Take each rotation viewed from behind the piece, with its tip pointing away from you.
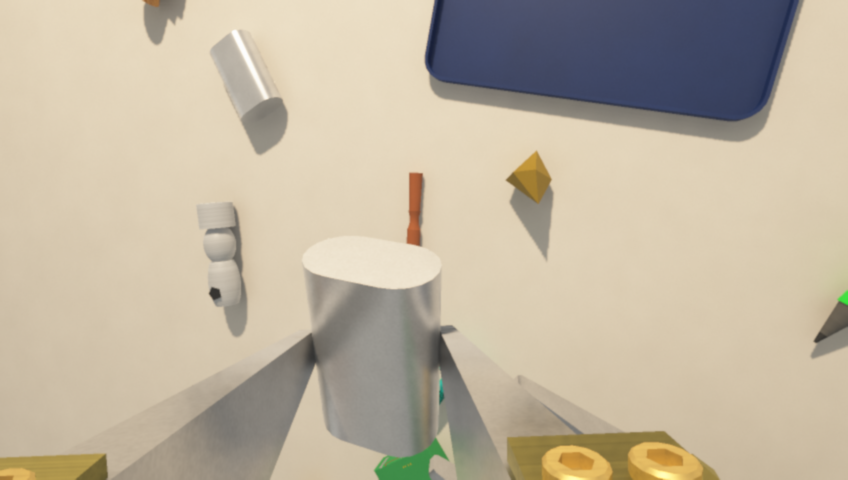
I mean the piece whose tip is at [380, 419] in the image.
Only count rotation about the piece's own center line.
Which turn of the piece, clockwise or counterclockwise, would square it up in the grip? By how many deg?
23 degrees counterclockwise
